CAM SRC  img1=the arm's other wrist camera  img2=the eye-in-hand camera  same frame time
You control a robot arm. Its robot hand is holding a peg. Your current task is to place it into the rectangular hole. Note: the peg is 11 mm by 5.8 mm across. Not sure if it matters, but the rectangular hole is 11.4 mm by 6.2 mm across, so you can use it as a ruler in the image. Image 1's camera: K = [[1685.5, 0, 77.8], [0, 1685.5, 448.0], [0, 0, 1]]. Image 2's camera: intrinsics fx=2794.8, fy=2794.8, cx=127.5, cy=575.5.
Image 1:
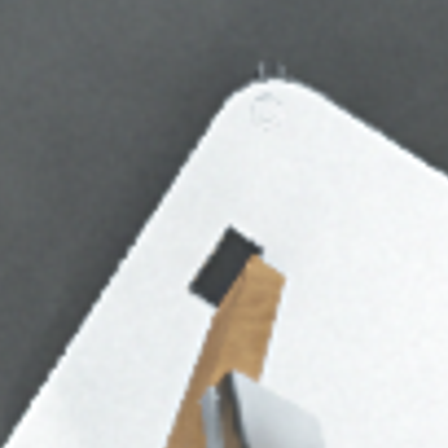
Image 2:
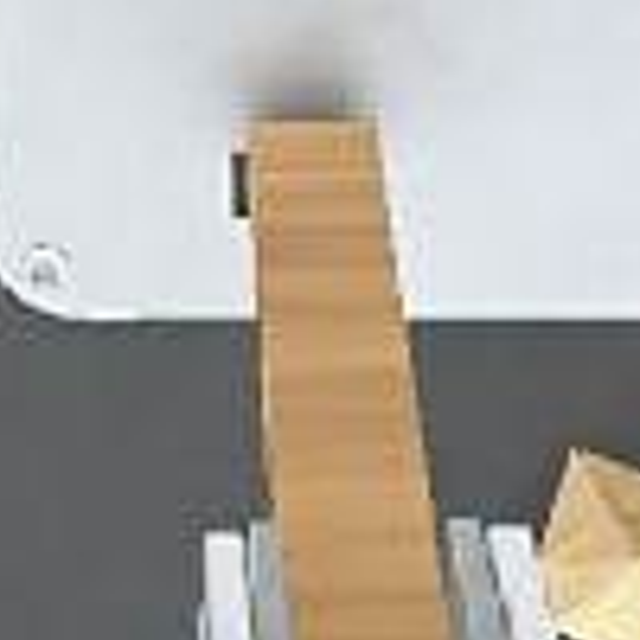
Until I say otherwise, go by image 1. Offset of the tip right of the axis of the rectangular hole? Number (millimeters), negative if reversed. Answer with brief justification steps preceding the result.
Tip at (249, 295), rectangular hole at (226, 270)
Gap along the axis ≈ 1.9 mm
Pushed straight in, it lands at (250, 292)
Its miss has a component of 26.3 px right
Scale that way ≈ 6.86 px/mm
Offset = 26.3 / 6.86 = 3.8 mm
Final answer: 3.8

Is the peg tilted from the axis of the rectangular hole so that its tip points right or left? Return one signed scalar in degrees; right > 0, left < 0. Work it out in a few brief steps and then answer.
Tip at (249, 295)
50 mm back along its center line: (211, 416)
If it were straight, that would be at (238, 413)
The difference has a component of 26.5 px left
At about 8.48 px/mm, that's 26.5 / 8.48 = 3.1 mm
Its tail end leans asin(3.1 / 50) = 4° that way, so its tip points right
Final answer: 4

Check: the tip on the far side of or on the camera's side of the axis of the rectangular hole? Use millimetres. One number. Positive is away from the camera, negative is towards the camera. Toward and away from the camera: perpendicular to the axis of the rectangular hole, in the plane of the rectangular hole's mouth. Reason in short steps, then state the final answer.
Image 1: tip at (249, 295), rectangular hole at (226, 270)
Image 2: tip at (311, 151), rectangular hole at (301, 187)
Let g be the gap along the axis, d the offset away from image 1's camera, and s the offset to the right in image 1
s ≈ 3.8 mm
In image 1 it looks 3.1 mm out along the axis: 0.26 g + 0.96 d - 0.03 s = 3.1
In image 2 it looks -3.1 mm out along the axis: 0.5 g - 0.36 d - 0.79 s = -3.1
Solving: g = 1.9 mm, d = 2.8 mm
Final answer: 2.8

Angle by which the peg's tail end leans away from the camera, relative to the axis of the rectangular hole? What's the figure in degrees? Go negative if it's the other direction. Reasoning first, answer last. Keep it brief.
If it were straight, the peg would be seen about 16° from end-on
It's seen about 17° from end-on
Its tail end leans 17 - 16 = 1° away from the camera, so its tip points towards the camera
Final answer: 1

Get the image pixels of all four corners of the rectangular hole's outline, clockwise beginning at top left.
(229, 227), (265, 250), (222, 313), (187, 291)

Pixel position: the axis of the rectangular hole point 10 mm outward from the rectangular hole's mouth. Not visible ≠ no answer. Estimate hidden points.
(223, 289)

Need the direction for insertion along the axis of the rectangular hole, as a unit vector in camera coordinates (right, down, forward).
[0.12, -0.36, 0.92]

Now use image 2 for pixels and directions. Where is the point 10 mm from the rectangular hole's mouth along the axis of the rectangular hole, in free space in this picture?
(302, 247)

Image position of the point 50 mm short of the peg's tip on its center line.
(350, 523)

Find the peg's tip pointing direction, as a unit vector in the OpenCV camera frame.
[-0.01, -0.65, 0.76]

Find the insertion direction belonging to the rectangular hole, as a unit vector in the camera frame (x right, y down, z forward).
[0.04, -0.61, 0.79]

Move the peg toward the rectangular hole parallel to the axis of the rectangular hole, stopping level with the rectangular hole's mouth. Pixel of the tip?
(310, 140)
